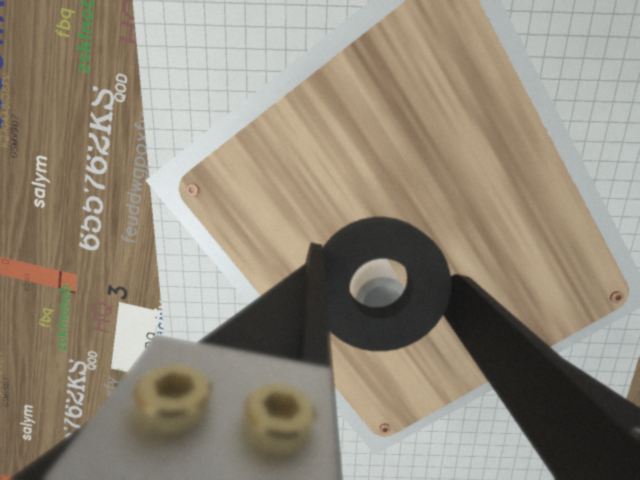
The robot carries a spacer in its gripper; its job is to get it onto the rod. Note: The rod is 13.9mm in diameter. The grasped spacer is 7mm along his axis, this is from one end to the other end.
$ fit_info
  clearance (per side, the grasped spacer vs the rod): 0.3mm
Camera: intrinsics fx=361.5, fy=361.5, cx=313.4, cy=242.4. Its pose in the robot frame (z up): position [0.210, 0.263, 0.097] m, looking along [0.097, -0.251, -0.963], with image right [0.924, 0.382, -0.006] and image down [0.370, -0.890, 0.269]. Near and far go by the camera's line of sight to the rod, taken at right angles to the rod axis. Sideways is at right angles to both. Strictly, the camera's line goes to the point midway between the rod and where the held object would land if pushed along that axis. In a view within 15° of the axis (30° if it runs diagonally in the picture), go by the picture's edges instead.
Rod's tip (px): (382,304)
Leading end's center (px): (377,279)
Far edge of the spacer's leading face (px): (399,333)
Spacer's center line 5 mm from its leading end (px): (380,287)
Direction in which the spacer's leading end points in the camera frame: [0.02, -0.24, 0.97]
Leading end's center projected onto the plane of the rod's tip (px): (375,275)
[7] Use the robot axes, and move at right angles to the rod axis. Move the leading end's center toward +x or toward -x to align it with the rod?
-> +x
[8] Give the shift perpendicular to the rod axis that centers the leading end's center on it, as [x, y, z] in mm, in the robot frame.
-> [5.2, -6.5, 0.0]
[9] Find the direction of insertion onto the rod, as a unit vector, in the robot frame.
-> [0.00, 0.00, -1.00]
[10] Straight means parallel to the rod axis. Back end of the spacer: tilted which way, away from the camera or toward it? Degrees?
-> Toward the camera, 2°
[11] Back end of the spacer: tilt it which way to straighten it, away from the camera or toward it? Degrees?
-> Away from the camera, 2°
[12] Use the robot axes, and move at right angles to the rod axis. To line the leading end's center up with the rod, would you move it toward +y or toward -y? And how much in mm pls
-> 6.5 mm -y
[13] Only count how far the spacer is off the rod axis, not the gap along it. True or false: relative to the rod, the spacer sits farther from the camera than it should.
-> False
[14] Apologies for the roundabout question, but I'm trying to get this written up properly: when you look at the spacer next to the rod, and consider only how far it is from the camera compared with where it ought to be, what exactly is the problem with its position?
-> It's too close to the camera
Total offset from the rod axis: 8.3 mm
